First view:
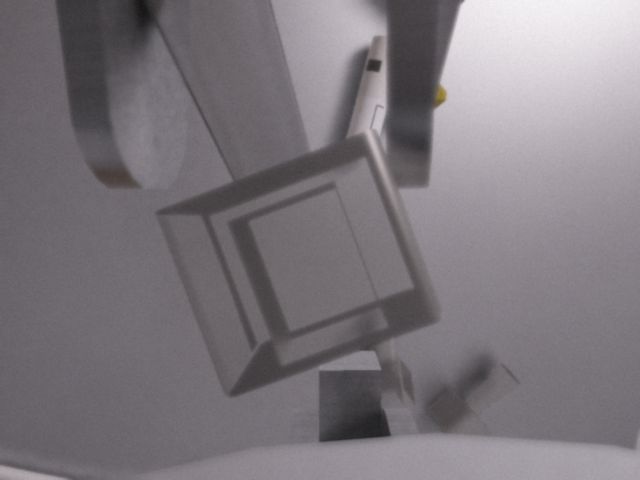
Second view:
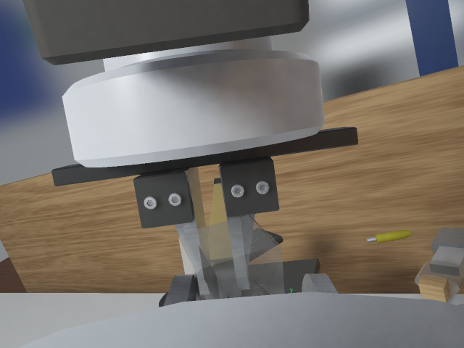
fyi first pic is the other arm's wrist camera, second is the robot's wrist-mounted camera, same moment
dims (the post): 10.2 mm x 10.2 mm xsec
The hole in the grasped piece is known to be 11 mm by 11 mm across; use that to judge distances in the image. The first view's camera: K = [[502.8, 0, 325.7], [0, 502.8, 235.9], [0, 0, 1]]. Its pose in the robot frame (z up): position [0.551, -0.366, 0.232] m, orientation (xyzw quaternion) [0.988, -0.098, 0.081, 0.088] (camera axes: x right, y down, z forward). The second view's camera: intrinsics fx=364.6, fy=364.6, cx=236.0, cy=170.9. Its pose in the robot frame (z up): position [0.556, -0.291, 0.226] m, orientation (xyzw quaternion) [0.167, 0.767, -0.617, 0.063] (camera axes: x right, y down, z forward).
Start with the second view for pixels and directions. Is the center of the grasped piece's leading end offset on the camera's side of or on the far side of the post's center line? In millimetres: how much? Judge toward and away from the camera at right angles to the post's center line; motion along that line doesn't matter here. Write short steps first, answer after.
The second view: leading end at (220, 256), post at (226, 316)
The first view: leading end at (335, 333), post at (348, 360)
Let g be the gap along the axis, d the offset away from the second view's camera, and s the offset to the right in the second view
s ≈ -2.4 mm
In the second view it looks -15.7 mm out along the axis: 0.65 g + 0.76 d + 0.01 s = -15.7
In the first view it looks 2.8 mm out along the axis: 0.95 g + 0.31 d + 0.04 s = 2.8
Solving: g = 13.6 mm, d = -32.2 mm
Answer: 32.2 mm to the camera's side

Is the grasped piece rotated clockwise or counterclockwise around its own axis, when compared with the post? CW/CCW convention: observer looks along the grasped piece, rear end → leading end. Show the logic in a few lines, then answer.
Across its leading end, its midline runs from (183, 267) to (254, 245)
Matched to the post, that would run from (183, 268) to (254, 244)
So it's rolled about 2° clockwise
Answer: Clockwise

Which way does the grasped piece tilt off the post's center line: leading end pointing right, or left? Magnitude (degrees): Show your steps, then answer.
Leading end at (220, 256)
10 mm back along its center line: (233, 275)
If it were straight, that would be at (219, 277)
The difference has a component of 13.8 px right
At about 3.91 px/mm, that's 13.8 / 3.91 = 3.5 mm
Its rear end leans asin(3.5 / 10) = 20° that way, so its leading end points left
Answer: 20 degrees left

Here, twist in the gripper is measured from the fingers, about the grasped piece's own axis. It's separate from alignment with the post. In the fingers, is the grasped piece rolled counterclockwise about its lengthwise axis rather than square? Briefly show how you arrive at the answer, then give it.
Across its leading end, its midline runs from (183, 267) to (254, 245)
Square in the fingers, that would run from (183, 263) to (254, 249)
So it's rolled about 6° counterclockwise
Answer: Yes
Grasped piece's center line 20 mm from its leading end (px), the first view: (270, 159)
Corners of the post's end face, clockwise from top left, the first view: (319, 351), (374, 351), (381, 370), (318, 370)
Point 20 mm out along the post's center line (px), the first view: (348, 245)
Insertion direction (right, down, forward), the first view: [0.00, 1.00, 0.07]
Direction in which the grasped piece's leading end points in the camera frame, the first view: [0.35, 0.94, 0.02]
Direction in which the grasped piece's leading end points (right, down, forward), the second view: [-0.37, -0.30, 0.88]
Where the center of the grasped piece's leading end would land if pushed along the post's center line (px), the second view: (221, 233)
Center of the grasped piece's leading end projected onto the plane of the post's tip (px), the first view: (335, 453)
